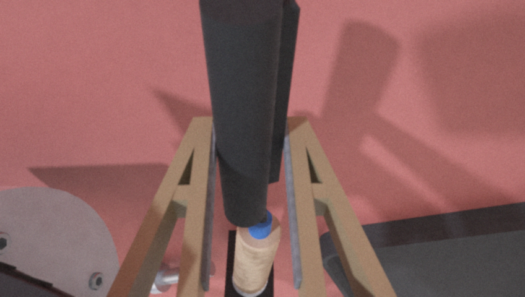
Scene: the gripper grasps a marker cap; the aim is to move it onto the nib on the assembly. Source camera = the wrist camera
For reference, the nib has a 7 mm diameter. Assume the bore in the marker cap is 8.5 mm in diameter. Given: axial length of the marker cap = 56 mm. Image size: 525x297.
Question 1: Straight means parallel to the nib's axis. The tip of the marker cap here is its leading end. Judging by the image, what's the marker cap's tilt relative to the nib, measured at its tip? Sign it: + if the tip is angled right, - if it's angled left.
3°

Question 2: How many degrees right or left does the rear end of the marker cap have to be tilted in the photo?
3° right.

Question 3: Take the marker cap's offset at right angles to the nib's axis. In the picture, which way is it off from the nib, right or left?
left

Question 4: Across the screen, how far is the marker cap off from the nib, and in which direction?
5 mm to the left

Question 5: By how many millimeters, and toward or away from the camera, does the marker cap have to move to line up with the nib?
7 mm away from the camera.

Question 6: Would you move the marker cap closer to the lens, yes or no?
No

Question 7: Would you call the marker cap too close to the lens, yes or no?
Yes
